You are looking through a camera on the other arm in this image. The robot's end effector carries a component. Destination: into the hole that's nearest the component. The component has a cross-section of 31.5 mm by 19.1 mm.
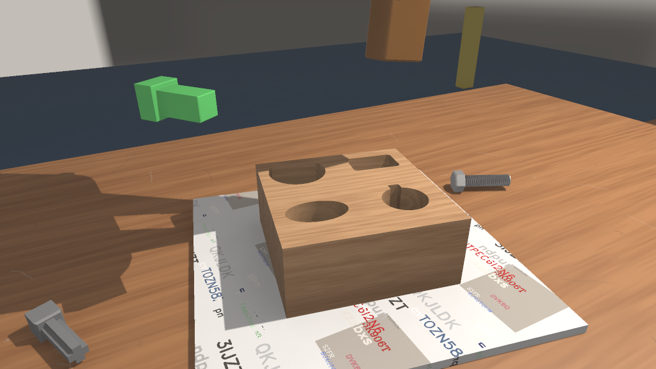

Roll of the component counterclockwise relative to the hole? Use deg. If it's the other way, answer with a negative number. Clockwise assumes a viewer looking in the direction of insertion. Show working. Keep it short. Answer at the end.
Across its tip, its midline runs from (374, 59) to (410, 60)
Matched to the hole, that would run from (371, 58) to (415, 61)
So it's rolled about 18° counterclockwise
Answer: 18
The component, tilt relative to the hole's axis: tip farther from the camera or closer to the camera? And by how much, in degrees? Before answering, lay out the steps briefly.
If it were straight, the component would be seen about 79° from end-on
It's seen about 86° from end-on
Its rear end leans 86 - 79 = 7° farther from the camera, so its tip points closer to the camera
Answer: 7 degrees closer
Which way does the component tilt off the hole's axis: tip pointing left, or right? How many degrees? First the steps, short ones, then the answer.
Tip at (393, 60)
30 mm back along its center line: (400, 7)
If it were straight, that would be at (396, 7)
The difference has a component of 3.5 px right
At about 1.74 px/mm, that's 3.5 / 1.74 = 2.0 mm
Its rear end leans asin(2.0 / 30) = 4° that way, so its tip points left
Answer: 4 degrees left
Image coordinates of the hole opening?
(372, 162)
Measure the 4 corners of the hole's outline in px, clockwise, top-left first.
(345, 159), (389, 154), (400, 165), (354, 171)
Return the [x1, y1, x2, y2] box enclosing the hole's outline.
[345, 154, 400, 171]
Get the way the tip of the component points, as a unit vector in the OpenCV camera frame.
[-0.08, 0.94, 0.34]
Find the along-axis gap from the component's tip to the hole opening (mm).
67.3
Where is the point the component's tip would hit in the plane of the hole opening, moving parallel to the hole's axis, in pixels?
(386, 161)
